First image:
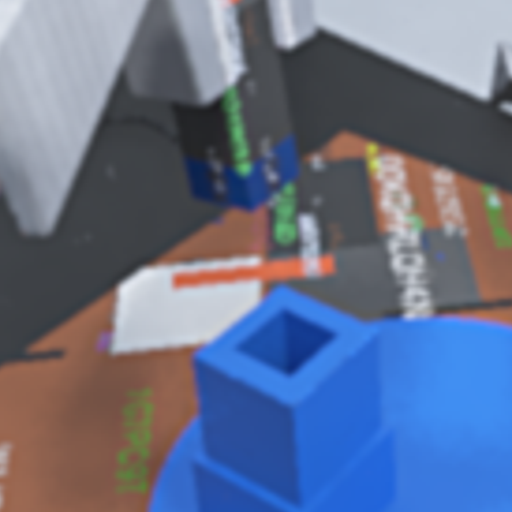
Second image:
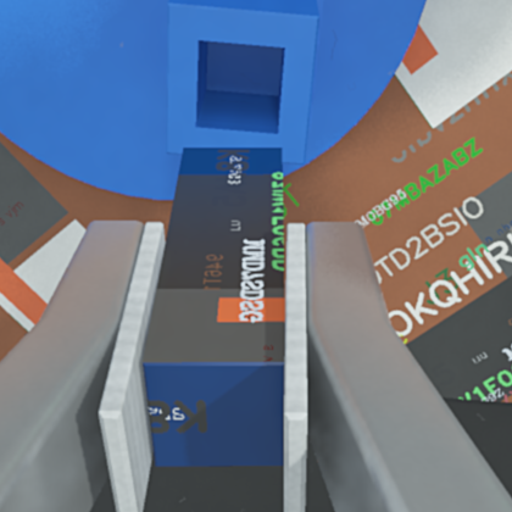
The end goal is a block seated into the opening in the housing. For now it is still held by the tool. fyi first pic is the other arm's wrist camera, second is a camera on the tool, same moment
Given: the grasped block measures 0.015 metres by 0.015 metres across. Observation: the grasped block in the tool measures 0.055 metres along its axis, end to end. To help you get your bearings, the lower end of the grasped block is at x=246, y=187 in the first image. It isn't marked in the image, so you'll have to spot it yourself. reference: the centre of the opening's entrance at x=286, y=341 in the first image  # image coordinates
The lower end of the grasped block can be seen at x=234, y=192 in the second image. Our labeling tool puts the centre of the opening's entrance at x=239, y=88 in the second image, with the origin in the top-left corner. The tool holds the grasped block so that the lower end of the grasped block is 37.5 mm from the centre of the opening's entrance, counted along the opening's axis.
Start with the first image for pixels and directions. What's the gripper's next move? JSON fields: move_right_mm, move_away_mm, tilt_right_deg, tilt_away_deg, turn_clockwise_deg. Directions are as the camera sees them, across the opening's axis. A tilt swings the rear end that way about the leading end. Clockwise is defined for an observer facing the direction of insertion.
{"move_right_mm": 5.3, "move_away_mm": -3.7, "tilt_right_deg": 5, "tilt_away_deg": -4, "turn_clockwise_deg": 5}
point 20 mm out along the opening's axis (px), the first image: x=280, y=265
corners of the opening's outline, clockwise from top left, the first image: x=231, y=348, x=283, y=307, x=340, y=334, x=290, y=377
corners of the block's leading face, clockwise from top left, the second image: x=183, y=146, x=282, y=146, x=282, y=234, x=189, y=234
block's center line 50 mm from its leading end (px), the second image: x=219, y=392
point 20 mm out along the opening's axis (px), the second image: x=234, y=118
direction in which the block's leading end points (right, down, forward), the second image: [0.00, -0.64, 0.77]
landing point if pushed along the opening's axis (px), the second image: x=243, y=123
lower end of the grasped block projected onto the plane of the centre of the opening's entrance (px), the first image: x=259, y=333

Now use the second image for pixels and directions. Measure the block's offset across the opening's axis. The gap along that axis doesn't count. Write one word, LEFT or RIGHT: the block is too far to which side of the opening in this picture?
RIGHT

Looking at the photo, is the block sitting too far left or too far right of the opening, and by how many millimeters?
Too far right, 1.7 mm

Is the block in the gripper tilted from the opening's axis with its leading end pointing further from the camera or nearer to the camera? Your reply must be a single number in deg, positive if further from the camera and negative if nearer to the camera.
-6

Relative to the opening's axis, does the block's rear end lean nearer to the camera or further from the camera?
further
